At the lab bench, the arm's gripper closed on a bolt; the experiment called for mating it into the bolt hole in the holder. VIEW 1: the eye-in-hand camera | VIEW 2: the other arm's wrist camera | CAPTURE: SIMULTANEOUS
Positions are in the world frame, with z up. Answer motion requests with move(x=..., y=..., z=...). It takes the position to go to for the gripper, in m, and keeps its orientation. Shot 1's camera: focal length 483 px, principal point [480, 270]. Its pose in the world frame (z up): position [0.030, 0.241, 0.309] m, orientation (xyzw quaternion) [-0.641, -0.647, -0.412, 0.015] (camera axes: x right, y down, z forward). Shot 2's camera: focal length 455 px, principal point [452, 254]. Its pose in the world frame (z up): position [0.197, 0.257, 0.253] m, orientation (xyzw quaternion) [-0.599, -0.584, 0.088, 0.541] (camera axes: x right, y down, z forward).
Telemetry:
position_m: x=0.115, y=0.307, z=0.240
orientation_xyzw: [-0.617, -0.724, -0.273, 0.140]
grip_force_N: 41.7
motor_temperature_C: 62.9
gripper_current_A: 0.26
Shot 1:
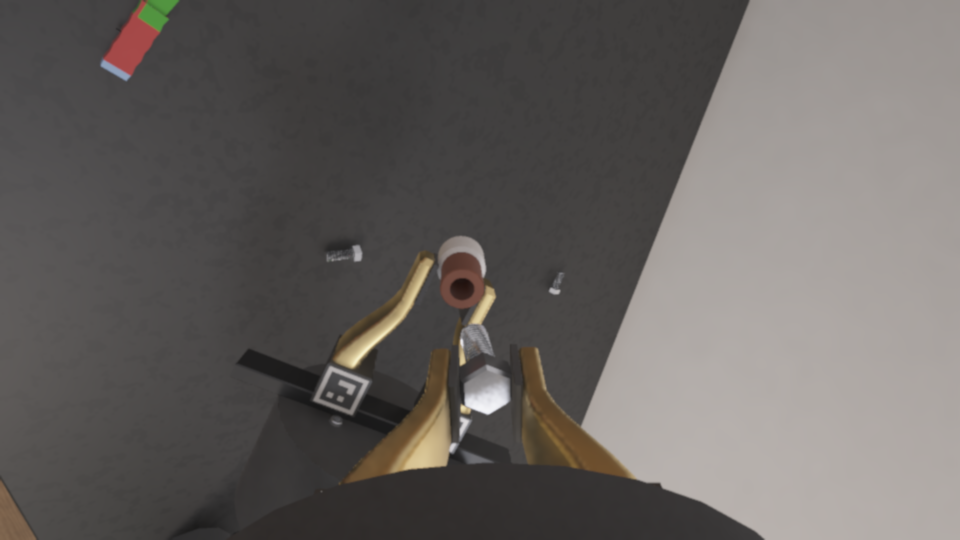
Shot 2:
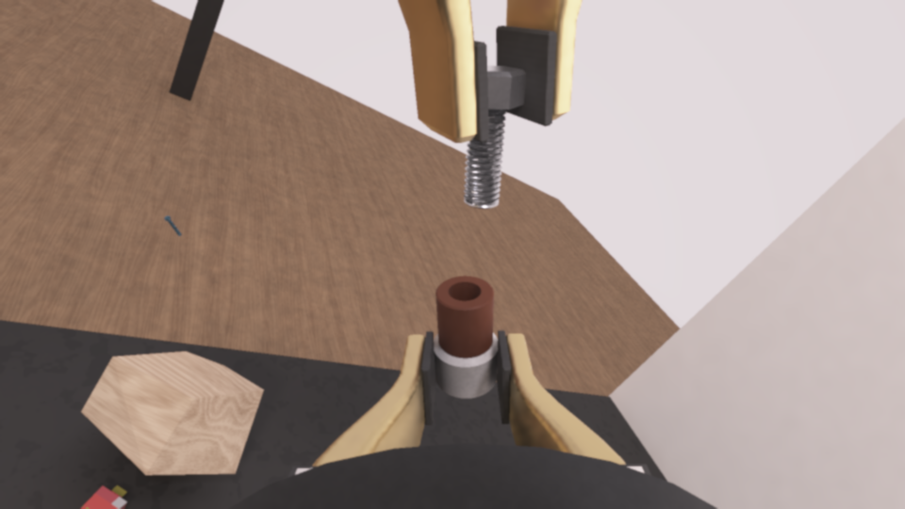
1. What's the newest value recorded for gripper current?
0.26 A
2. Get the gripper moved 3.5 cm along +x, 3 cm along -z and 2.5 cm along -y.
move(x=0.150, y=0.282, z=0.210)
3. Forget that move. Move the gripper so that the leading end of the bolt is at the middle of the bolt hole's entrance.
move(x=0.116, y=0.318, z=0.217)
